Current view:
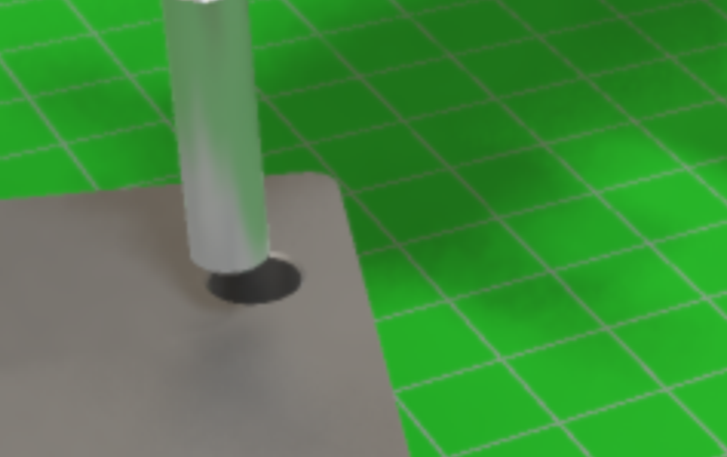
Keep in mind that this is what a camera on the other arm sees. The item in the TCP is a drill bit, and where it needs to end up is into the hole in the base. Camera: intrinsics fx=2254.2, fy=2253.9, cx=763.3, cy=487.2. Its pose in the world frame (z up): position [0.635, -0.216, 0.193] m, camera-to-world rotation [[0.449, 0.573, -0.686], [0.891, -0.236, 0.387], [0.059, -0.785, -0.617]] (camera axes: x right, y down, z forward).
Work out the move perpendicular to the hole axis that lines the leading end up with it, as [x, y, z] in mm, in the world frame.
[-4.3, 3.8, 0.0]

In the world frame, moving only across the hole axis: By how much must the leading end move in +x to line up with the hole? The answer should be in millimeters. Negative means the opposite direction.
-4.3

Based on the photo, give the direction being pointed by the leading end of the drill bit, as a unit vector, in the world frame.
[0.00, 0.00, -1.00]

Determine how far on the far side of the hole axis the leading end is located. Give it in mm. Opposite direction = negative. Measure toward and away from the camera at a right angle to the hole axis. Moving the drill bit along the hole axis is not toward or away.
-5.0

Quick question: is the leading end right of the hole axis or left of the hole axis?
left

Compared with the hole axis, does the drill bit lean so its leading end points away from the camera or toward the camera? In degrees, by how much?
0°

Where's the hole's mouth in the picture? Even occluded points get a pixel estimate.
(254, 276)

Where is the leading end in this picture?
(230, 257)

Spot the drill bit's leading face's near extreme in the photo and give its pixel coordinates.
(232, 274)

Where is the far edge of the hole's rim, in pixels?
(252, 252)

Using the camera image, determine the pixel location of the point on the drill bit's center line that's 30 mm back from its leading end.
(208, 35)

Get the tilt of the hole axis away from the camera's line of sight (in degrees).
57°

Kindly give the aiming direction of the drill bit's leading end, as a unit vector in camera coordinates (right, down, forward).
[-0.06, 0.78, 0.62]

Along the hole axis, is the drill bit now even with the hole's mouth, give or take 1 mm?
no

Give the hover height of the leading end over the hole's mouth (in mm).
6.2 mm

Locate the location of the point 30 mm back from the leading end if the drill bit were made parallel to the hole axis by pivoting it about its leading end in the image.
(208, 35)

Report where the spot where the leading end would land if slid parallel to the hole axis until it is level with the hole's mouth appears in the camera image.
(235, 300)

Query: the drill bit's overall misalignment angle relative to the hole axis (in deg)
0°
